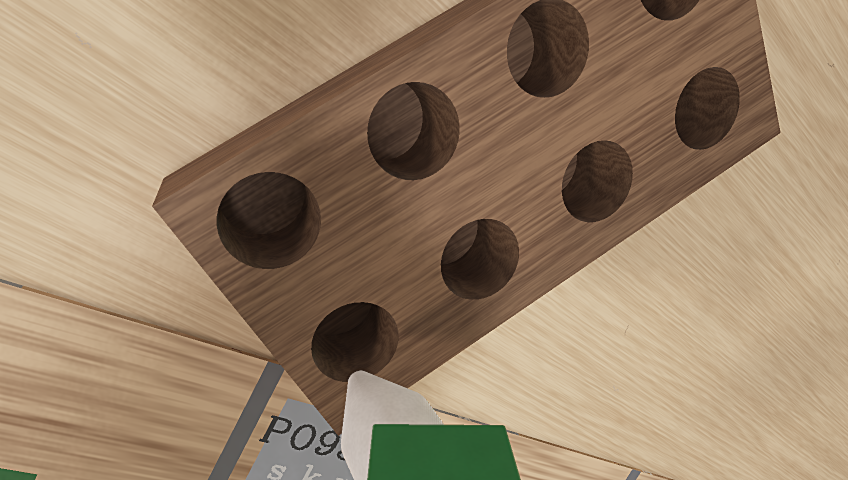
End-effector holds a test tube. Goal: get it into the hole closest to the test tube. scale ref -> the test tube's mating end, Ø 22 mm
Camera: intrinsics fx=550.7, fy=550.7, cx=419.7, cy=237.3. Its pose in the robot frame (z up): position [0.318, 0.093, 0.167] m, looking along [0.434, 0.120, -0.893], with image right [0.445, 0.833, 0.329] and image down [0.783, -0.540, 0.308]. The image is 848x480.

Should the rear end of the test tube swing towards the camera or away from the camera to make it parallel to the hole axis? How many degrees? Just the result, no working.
Towards, 6.0 degrees

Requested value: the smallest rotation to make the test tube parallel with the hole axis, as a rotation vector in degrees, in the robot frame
[3, -7, 0]

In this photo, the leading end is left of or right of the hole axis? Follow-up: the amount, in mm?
Left, 3.4 mm

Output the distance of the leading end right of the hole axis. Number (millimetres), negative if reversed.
-3.4

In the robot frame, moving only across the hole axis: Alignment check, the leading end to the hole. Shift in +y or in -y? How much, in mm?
+y, 3.4 mm

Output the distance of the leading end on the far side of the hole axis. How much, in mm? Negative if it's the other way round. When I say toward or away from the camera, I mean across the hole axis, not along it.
0.1

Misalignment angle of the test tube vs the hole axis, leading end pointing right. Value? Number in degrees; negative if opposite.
-4.5

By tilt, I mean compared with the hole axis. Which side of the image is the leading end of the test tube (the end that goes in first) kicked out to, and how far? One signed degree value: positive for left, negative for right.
4.5°

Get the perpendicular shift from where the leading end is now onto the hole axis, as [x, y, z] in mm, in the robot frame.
[0.5, 3.4, 0.0]
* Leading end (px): (358, 379)
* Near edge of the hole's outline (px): (340, 306)
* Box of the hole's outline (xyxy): [311, 302, 398, 382]
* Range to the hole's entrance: 16.0 cm
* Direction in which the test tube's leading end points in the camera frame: [-0.43, -0.36, 0.83]

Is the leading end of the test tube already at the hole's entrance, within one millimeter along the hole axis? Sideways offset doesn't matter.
No
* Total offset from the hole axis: 3.4 mm
